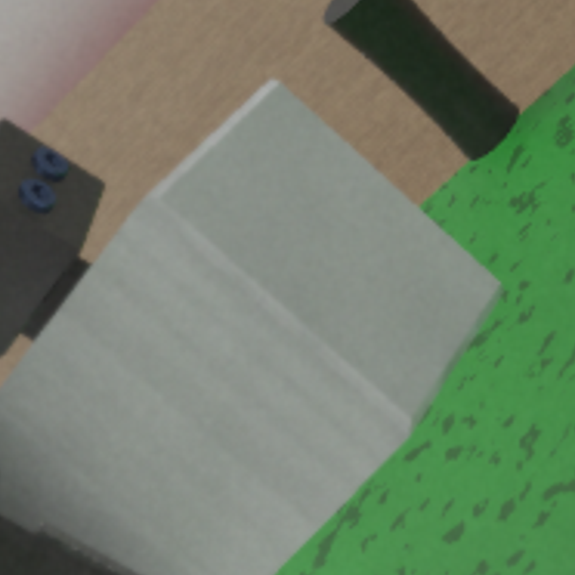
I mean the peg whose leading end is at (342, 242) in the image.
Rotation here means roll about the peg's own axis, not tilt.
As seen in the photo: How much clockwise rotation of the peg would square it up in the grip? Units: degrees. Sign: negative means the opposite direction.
-16
